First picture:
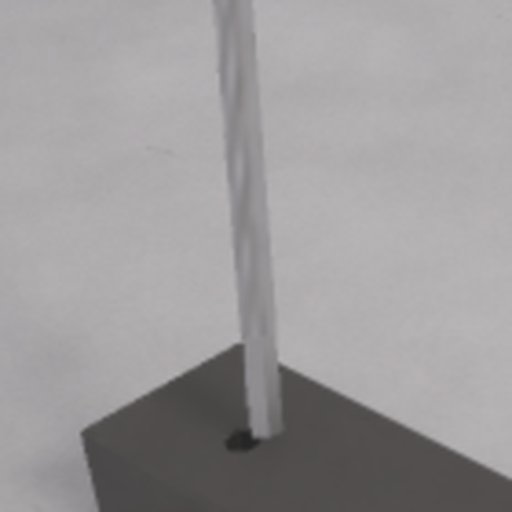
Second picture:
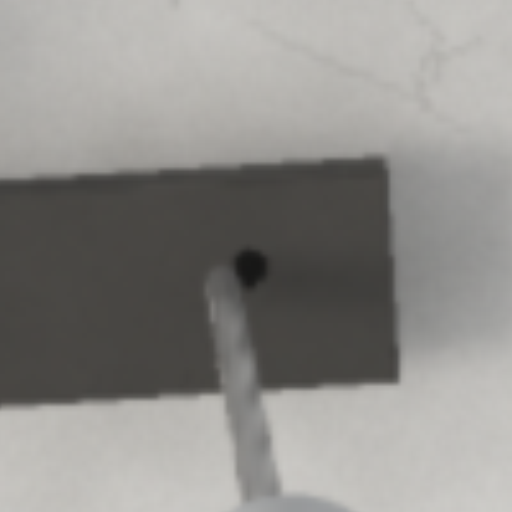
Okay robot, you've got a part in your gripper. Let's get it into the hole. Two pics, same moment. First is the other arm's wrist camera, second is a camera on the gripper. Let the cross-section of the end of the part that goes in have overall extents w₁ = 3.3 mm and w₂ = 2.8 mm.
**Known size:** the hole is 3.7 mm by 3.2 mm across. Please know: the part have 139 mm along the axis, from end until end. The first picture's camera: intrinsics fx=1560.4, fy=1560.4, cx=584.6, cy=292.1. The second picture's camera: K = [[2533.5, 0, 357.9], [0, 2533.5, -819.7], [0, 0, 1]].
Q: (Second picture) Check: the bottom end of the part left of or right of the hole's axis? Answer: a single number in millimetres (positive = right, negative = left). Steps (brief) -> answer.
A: Leading end at (221,281), hole at (250,268)
Gap along the axis ≈ 1.7 mm
Pushed straight in, it lands at (222,278)
Its miss has a component of 28.2 px left
Scale that way ≈ 10.16 px/mm
Offset = 28.2 / 10.16 = 2.8 mm
Final answer: -2.8

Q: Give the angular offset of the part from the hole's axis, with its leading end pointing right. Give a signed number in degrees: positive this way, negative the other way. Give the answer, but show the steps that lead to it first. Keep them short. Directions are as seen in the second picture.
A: Leading end at (221,281)
50 mm back along its center line: (261,496)
If it were straight, that would be at (190,389)
The difference has a component of 71.4 px right
At about 12.75 px/mm, that's 71.4 / 12.75 = 5.6 mm
Its back end leans asin(5.6 / 50) = 6° that way, so its leading end points left
Final answer: -6

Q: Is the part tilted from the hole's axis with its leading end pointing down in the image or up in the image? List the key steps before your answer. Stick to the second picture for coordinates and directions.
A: Leading end at (221,281)
50 mm back along its center line: (261,496)
If it were straight, that would be at (190,389)
The difference has a component of 110.0 px down in the image
At about 13.94 px/mm, that's 110.0 / 13.94 = 7.9 mm
Its back end leans asin(7.9 / 50) = 9° that way, so its leading end points up in the image
Final answer: up

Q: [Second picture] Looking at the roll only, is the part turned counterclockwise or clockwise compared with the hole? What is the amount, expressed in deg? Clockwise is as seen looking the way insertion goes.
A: Unclear from this view: probably between 17 deg clockwise and 17 deg counterclockwise. I'd look again from closer, or from another side.

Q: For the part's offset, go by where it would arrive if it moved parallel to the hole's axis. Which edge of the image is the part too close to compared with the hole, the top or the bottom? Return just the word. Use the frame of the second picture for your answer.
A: bottom

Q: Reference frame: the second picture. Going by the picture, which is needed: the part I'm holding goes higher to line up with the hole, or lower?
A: higher

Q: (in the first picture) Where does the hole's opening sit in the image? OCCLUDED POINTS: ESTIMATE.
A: (242,439)

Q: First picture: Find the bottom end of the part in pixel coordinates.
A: (266,432)

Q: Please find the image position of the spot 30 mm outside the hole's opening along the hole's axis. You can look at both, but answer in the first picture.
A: (192,148)

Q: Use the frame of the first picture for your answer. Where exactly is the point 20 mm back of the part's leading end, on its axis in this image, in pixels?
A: (250,224)

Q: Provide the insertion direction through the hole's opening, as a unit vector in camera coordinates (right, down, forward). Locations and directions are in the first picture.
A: [0.03, 0.86, 0.51]

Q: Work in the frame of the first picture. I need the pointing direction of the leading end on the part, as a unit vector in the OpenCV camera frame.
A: [0.00, 0.94, 0.34]

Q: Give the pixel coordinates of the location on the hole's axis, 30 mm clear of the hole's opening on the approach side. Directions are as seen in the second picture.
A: (237,325)

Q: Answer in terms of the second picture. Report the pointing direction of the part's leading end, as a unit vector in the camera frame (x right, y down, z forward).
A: [-0.12, 0.09, 0.99]

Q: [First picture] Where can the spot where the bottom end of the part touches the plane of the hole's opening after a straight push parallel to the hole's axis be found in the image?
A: (268,446)
